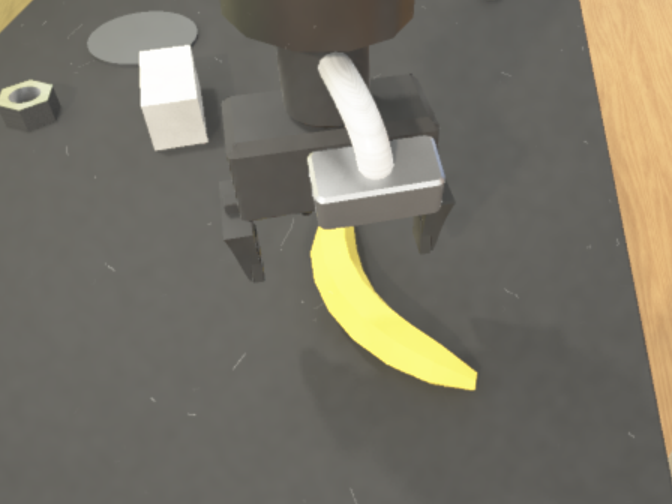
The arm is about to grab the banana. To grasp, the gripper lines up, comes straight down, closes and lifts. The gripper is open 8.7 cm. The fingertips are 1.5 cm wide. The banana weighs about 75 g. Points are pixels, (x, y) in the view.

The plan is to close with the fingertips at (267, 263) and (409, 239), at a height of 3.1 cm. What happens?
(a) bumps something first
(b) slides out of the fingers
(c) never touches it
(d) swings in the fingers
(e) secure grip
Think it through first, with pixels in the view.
Way in: clear.
Between the pads: nothing. They close 0.4 cm short of it.
Answer: c
